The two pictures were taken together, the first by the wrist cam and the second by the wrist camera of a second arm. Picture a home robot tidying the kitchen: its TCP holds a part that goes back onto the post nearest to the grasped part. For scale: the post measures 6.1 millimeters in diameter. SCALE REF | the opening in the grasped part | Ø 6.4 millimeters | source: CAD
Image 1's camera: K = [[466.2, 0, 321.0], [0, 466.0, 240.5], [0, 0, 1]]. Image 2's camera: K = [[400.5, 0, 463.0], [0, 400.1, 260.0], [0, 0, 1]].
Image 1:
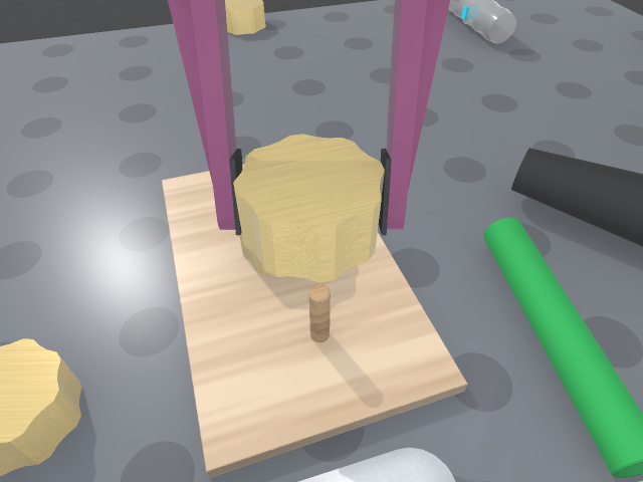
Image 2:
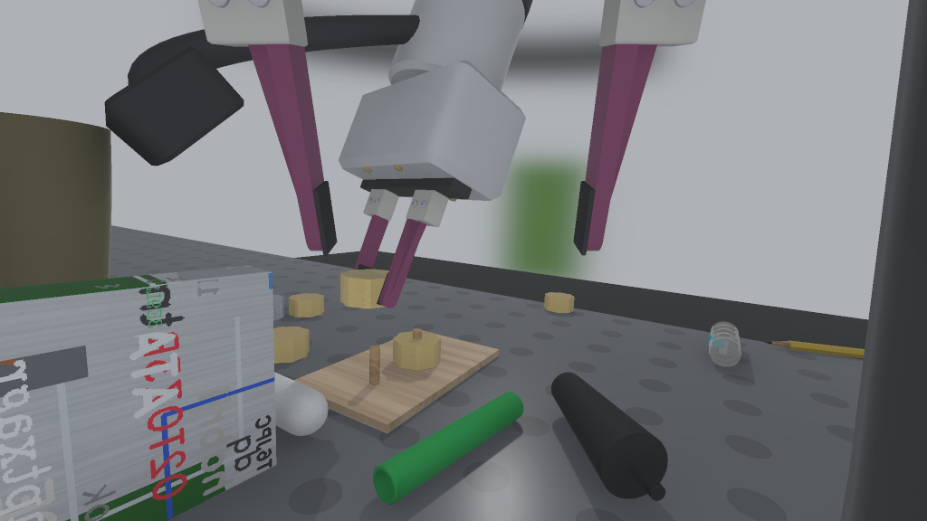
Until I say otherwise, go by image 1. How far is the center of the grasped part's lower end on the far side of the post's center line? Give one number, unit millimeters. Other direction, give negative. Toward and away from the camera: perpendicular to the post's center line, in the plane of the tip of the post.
-2.9
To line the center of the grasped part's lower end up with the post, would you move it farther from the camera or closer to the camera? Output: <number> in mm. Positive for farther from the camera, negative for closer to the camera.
2.9
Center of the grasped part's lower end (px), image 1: (311, 230)
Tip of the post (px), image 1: (319, 291)
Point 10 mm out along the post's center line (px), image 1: (319, 268)
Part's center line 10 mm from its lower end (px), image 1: (310, 198)
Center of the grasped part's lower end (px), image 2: (369, 301)
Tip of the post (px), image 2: (375, 346)
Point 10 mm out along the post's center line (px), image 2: (375, 330)
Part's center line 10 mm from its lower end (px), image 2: (369, 284)
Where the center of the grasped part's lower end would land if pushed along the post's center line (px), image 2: (369, 346)
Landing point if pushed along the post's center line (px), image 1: (313, 299)
